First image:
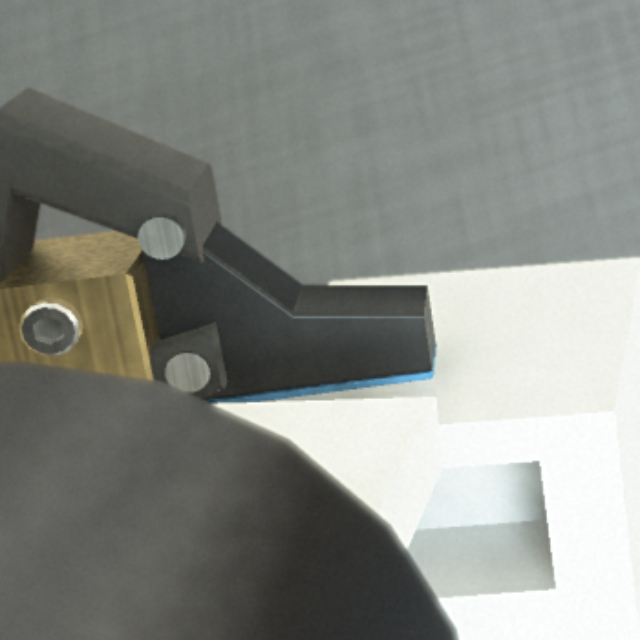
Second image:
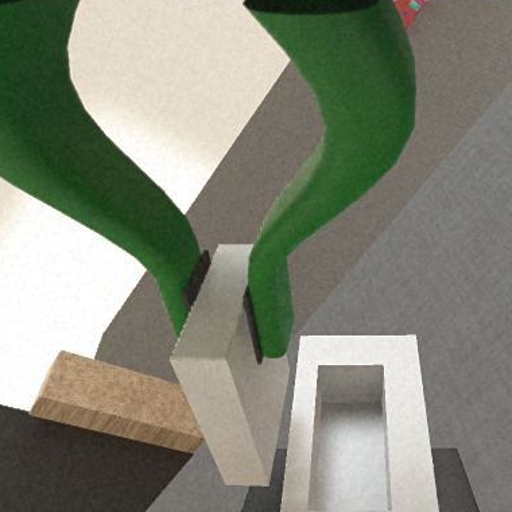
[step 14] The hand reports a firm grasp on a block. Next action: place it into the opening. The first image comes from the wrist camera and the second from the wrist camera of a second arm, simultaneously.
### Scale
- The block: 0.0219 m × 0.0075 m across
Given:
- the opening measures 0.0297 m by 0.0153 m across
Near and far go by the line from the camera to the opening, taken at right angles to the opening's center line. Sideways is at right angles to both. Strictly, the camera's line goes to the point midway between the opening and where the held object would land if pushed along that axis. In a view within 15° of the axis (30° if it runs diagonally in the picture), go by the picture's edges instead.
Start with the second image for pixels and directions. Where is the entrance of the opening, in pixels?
[350, 428]
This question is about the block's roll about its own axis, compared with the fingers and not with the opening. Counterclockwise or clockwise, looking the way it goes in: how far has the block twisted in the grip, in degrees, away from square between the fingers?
counterclockwise, 2 degrees
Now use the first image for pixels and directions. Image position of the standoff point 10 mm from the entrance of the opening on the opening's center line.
[388, 587]
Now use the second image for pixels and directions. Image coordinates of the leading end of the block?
[261, 422]
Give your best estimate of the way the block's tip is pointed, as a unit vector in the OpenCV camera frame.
[0.05, 0.82, 0.57]
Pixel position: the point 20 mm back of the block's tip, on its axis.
[241, 357]
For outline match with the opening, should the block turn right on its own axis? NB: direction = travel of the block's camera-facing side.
yes
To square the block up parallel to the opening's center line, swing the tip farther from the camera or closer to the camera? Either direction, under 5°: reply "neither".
neither
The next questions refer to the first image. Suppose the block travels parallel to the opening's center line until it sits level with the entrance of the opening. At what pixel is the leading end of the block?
[349, 395]
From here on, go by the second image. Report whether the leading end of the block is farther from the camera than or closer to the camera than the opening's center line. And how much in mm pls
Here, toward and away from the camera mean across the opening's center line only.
0.2 mm closer
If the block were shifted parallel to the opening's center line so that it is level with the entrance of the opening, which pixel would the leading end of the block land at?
[267, 447]
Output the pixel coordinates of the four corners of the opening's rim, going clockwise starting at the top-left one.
[317, 365], [383, 364], [392, 510], [307, 511]
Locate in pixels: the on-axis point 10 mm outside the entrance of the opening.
[349, 401]
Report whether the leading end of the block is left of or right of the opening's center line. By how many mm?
17.0 mm left
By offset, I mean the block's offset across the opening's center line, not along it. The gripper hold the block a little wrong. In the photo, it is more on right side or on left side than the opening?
Left side
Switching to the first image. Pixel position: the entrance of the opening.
[408, 536]
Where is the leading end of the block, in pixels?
[326, 435]
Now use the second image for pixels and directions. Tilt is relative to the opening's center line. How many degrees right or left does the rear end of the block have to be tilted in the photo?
2° right.
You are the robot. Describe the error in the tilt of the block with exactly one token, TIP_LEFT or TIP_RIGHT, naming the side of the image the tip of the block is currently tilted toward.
TIP_RIGHT
